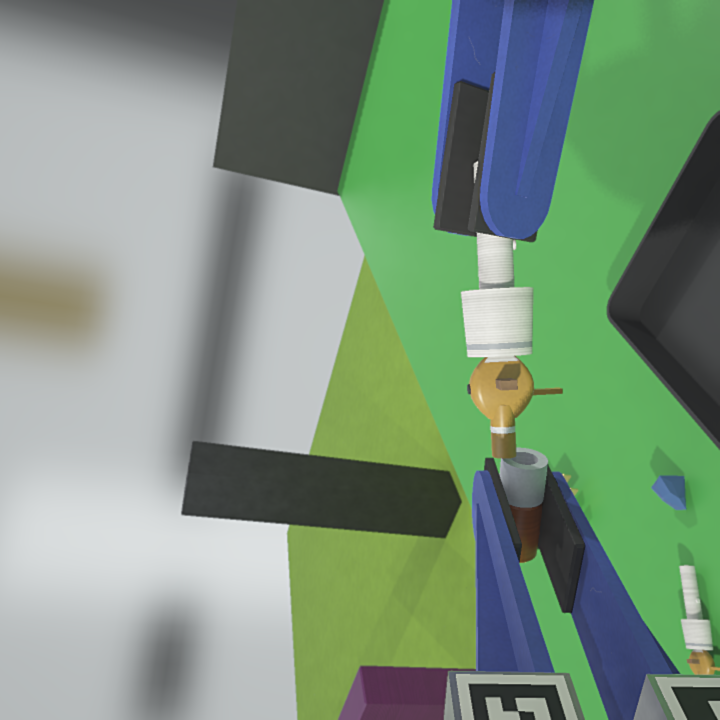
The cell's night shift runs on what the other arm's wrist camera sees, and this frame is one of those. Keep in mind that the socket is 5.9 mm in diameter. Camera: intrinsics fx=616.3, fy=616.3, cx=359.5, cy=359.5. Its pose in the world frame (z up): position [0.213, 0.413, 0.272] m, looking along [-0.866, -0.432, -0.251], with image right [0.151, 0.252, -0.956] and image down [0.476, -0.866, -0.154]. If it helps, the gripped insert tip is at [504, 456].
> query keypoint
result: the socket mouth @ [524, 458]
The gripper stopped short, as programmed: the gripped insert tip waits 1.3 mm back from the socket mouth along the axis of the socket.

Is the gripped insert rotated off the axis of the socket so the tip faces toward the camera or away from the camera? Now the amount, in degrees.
toward, 15°

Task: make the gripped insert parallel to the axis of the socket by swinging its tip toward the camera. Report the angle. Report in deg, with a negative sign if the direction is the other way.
-15

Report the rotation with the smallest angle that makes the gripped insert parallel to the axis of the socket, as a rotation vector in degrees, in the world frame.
[-1, 4, -17]

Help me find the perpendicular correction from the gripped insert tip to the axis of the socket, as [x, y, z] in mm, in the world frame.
[-0.8, 1.0, -4.9]

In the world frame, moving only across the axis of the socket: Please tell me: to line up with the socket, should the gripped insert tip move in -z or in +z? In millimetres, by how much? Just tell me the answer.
-z, 4.9 mm

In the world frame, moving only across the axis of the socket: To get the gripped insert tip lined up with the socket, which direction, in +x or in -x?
-x

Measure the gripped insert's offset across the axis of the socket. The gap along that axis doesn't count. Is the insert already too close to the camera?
Yes

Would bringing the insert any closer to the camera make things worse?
Yes

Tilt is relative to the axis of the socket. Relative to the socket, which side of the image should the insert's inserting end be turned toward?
Left
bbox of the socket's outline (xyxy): [510, 451, 538, 464]
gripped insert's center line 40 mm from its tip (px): [496, 267]
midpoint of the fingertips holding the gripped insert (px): [483, 235]
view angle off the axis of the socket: 63°
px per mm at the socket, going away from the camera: 2.2
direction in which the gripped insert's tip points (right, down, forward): [0.05, 1.00, 0.05]
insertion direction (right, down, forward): [0.00, 0.94, 0.33]
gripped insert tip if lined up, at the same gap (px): [524, 452]
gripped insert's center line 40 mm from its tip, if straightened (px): [521, 270]
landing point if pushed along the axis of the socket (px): [503, 461]
